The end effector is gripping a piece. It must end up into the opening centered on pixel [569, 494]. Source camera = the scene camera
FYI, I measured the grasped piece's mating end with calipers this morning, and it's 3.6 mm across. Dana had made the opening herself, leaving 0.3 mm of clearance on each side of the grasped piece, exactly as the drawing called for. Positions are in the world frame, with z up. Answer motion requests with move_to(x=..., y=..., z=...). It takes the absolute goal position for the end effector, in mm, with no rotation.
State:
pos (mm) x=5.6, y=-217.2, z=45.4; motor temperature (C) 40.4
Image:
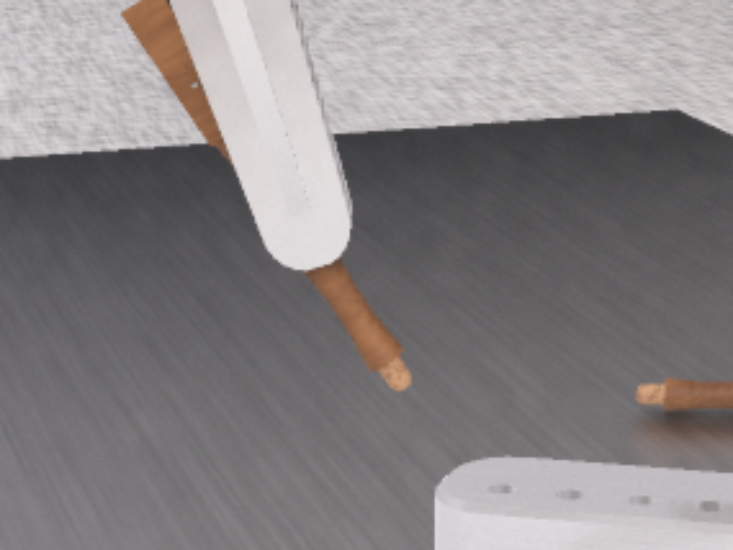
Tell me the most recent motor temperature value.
40.4 C
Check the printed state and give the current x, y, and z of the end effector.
x=5.6, y=-217.2, z=45.4
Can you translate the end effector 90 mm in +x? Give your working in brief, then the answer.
Now at x=5.6, y=-217.2, z=45.4
Move by x=90.0, y=0.0, z=0.0
x: 5.6 + 90.0 = 95.6
y: -217.2 + 0.0 = -217.2
z: 45.4 + 0.0 = 45.4
=> move_to(x=95.6, y=-217.2, z=45.4)
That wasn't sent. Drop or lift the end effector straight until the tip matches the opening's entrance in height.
move_to(x=5.6, y=-217.2, z=28.8)
